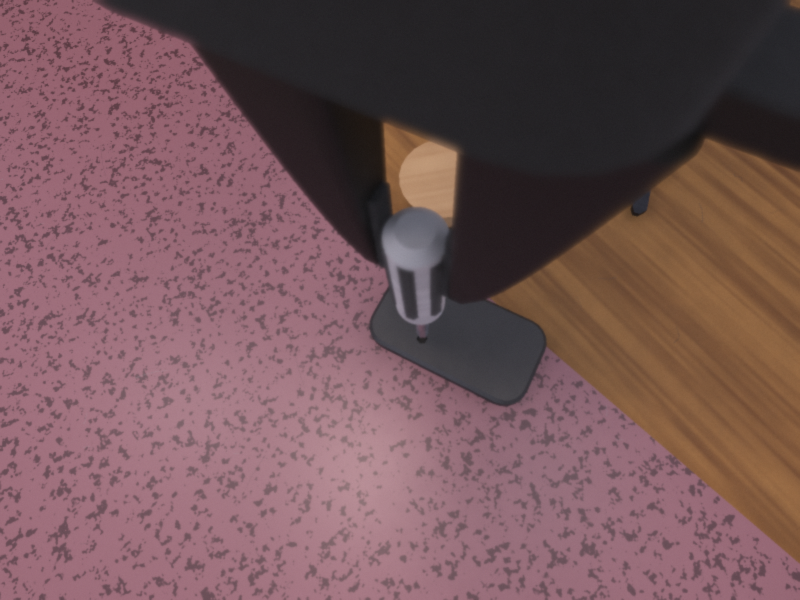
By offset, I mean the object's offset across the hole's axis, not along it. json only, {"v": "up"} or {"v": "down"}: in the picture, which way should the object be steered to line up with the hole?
{"v": "up"}
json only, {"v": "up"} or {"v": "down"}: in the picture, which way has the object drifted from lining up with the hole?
{"v": "down"}
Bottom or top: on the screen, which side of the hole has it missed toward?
bottom
